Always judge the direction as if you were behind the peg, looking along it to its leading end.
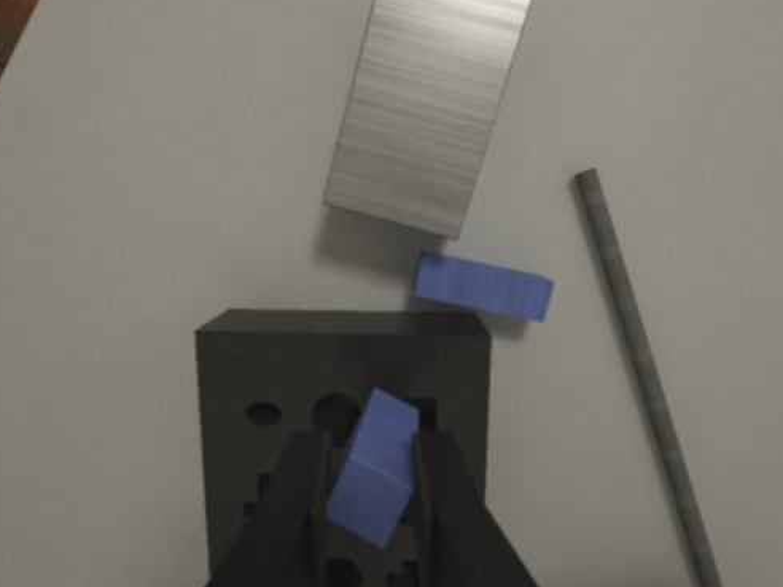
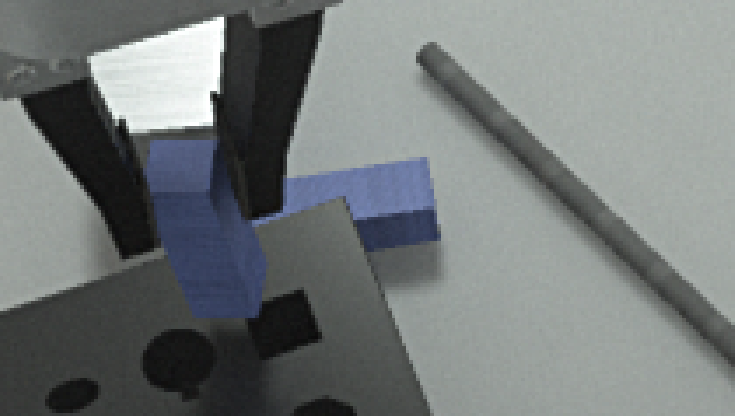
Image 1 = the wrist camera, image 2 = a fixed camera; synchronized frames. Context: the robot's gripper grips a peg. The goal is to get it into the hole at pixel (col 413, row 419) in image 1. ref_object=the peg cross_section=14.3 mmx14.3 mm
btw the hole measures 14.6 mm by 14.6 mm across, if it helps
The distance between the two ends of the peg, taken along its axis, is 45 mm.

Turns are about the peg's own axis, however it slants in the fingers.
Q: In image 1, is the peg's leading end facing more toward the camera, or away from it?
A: Away

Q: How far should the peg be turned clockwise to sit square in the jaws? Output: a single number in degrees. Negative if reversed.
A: -26
